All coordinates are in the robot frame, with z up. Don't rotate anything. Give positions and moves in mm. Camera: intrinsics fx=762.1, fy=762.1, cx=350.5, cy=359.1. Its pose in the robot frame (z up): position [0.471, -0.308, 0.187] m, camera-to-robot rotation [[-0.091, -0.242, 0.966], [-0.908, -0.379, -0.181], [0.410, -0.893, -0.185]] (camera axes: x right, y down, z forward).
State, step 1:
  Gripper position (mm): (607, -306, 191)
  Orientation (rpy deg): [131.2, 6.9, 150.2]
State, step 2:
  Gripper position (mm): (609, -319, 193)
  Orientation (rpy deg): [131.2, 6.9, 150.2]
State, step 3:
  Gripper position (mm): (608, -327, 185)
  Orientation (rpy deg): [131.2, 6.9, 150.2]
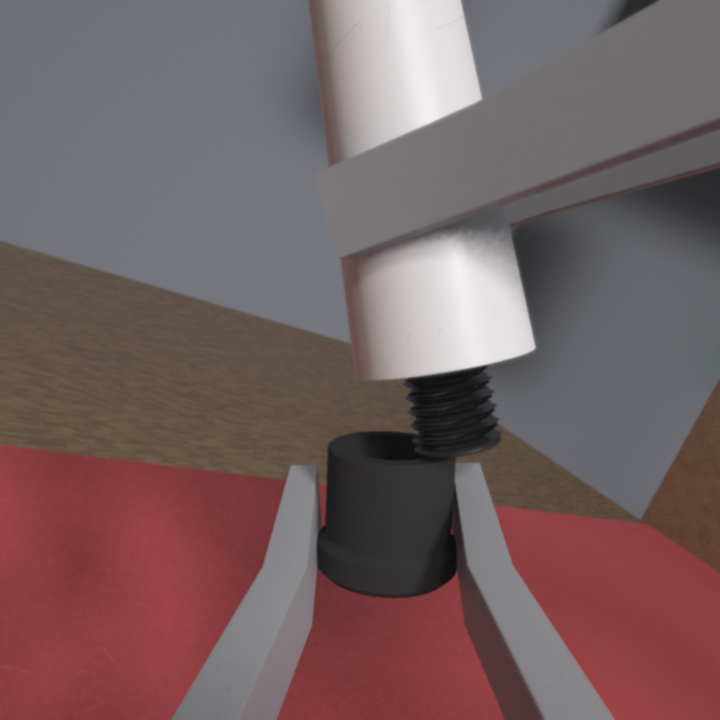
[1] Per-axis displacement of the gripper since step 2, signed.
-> (-1, -8, -8)
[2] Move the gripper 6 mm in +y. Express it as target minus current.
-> (0, 6, 0)
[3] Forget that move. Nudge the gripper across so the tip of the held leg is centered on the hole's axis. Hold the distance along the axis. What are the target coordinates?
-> (614, -317, 181)
